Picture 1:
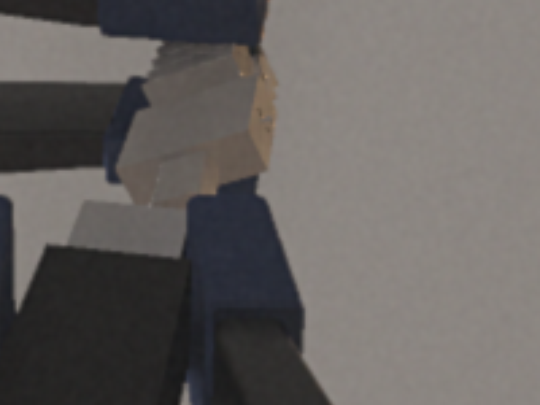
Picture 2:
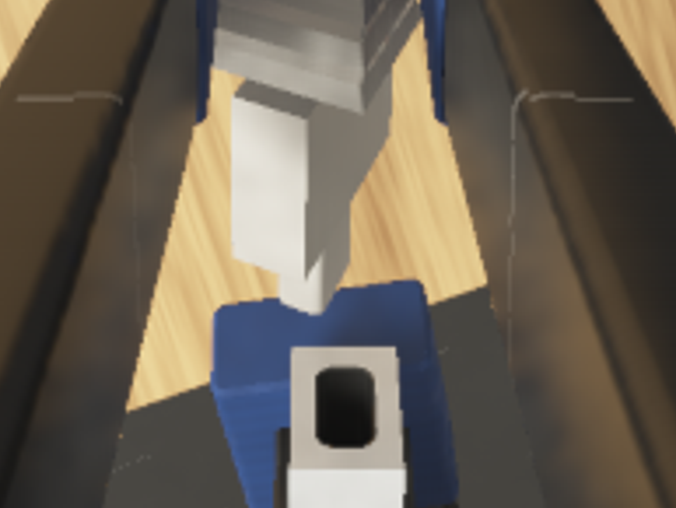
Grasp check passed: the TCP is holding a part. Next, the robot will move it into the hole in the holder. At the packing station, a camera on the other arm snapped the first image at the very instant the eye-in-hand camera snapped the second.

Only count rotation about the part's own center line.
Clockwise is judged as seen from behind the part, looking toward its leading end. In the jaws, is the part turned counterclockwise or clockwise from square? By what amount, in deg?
Clockwise, 24.2 degrees
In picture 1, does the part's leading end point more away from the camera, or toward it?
Toward
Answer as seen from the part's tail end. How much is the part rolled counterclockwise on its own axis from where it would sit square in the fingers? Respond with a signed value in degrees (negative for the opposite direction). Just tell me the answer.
-24.2
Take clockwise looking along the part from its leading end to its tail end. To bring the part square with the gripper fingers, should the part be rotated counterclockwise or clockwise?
Clockwise
